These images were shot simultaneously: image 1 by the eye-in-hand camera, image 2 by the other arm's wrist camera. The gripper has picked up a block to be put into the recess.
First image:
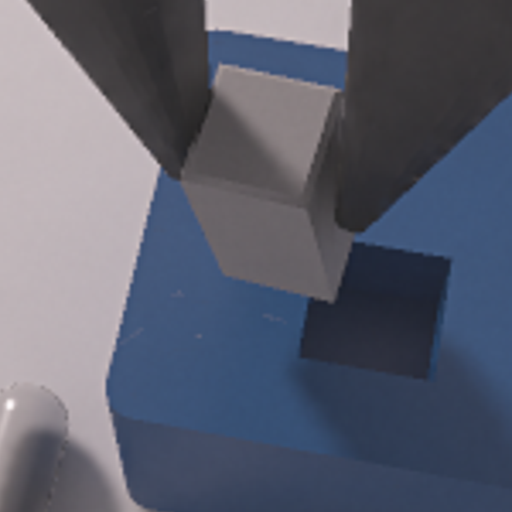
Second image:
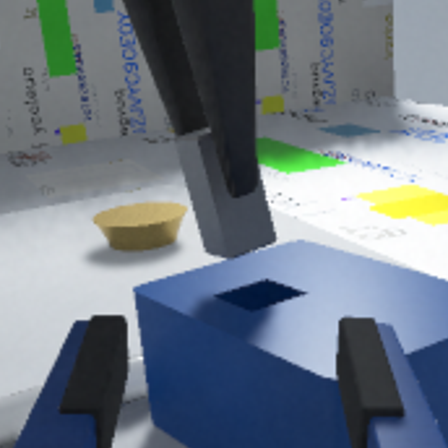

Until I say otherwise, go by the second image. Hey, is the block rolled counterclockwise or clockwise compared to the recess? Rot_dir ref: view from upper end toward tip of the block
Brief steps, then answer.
Across its tip, its midline runs from [220, 257] to [262, 241]
Matched to the recess, that would run from [221, 257] to [260, 241]
So it's rolled about 7° clockwise
=> clockwise
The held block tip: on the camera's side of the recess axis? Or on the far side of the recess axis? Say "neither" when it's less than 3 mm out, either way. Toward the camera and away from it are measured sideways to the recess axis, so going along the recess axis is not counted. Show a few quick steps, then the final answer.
The second image: tip at [241, 249], recess at [259, 294]
The first image: tip at [295, 238], recess at [376, 306]
Let g be the gap along the axis, d the offset away from the second image's camera, and s the offset to the right in the second image
s ≈ -4.2 mm
In the second image it looks 13.5 mm out along the axis: 0.95 g + 0.33 d = 13.5
In the first image it looks -12.9 mm across the axis (right is positive): -0.85 d + 0.53 s = -12.9
Solving: g = 9.8 mm, d = 12.6 mm
=> far side
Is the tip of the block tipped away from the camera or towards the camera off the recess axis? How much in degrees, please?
towards, 3 degrees
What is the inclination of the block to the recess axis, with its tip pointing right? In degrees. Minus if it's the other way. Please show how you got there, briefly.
Tip at [241, 249]
30 mm back along its center line: [214, 146]
If it were straight, that would be at [232, 144]
The difference has a component of 17.9 px left
At about 3.6 px/mm, that's 17.9 / 3.6 = 5.0 mm
Its upper end leans asin(5.0 / 30) = 10° that way, so its tip points right
=> 10
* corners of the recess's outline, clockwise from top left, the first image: [320, 235], [452, 258], [434, 381], [297, 357]
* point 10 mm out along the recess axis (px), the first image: [382, 277]
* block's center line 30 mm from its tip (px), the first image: [266, 148]
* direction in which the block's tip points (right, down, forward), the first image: [0.13, 0.38, 0.91]
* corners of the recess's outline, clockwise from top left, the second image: [211, 295], [267, 278], [309, 293], [251, 312]
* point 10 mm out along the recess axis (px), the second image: [257, 260]
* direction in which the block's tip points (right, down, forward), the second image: [0.25, 0.90, 0.35]
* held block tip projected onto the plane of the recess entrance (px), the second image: [244, 281]
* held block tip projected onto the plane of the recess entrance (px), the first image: [293, 268]
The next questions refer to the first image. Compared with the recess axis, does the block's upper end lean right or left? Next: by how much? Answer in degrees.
left, 8 degrees
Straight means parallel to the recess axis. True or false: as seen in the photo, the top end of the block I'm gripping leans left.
True
